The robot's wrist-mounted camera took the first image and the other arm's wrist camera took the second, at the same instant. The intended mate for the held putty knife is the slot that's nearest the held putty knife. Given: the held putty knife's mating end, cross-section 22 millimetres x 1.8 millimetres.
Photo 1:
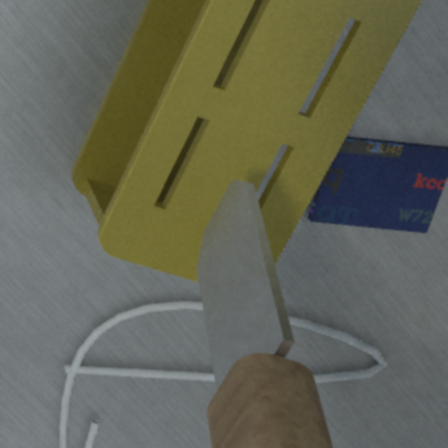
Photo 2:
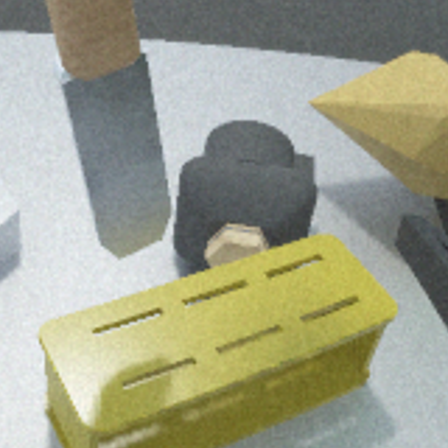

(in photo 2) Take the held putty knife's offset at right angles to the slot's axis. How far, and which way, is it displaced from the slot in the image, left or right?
2.0 mm right
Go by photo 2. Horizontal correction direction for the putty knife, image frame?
left
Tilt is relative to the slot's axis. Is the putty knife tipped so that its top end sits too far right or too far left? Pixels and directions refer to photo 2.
left
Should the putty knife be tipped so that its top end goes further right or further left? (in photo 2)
right
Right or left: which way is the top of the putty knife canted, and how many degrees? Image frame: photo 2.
Left, 11 degrees
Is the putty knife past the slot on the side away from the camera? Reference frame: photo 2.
Yes
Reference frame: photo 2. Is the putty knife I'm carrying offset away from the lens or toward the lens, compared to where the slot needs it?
It's offset away from the lens.
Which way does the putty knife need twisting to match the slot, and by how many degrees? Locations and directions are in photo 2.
Clockwise, 3°
